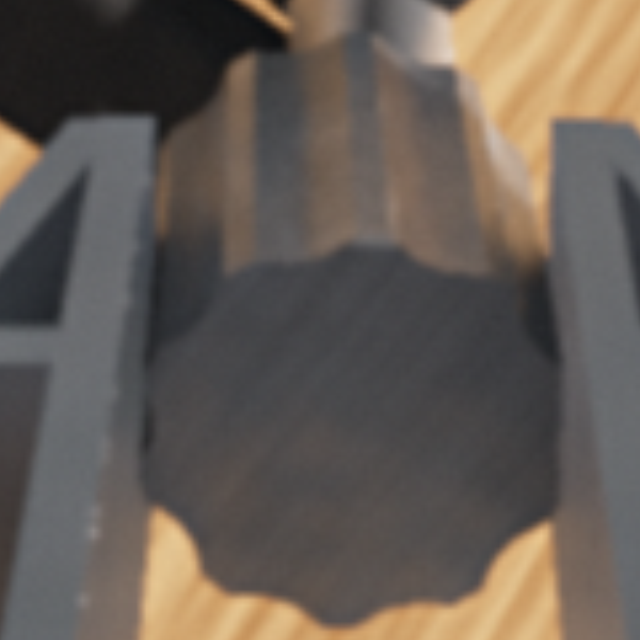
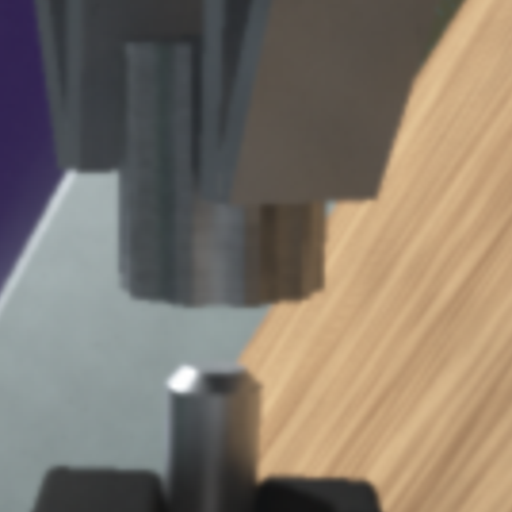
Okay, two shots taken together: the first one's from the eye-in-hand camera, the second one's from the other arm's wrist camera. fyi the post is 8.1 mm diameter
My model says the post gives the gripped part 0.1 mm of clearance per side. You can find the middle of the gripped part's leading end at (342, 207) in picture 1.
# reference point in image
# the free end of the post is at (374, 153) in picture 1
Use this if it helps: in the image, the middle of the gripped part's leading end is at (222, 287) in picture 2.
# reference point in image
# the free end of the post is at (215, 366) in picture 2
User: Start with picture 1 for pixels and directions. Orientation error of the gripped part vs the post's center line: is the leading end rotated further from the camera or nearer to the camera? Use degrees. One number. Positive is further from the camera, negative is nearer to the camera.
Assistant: 2

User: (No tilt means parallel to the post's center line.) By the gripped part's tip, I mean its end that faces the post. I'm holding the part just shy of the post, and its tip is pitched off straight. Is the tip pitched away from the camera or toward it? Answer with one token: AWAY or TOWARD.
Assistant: AWAY

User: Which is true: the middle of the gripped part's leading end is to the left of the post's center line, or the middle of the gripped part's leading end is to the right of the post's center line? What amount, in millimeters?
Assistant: 1.5 mm left

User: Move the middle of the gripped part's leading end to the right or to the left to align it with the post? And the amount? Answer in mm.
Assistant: 1.5 mm right

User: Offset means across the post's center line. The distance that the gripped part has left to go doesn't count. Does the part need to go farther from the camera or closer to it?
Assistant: Farther from the camera, by 0.9 mm.

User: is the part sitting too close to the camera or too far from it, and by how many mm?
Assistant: too close to the camera, 0.9 mm

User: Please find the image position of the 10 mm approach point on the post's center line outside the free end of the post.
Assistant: (378, 256)

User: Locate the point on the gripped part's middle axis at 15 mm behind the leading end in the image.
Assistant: (351, 371)

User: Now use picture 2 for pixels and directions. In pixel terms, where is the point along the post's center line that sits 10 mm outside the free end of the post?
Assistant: (220, 248)

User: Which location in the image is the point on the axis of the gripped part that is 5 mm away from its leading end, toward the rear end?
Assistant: (222, 227)

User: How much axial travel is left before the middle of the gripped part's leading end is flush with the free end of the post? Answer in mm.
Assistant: 7.0 mm

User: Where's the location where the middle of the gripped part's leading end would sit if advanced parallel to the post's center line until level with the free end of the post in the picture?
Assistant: (218, 371)

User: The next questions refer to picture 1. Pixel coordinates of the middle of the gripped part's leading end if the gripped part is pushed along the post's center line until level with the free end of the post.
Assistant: (341, 136)
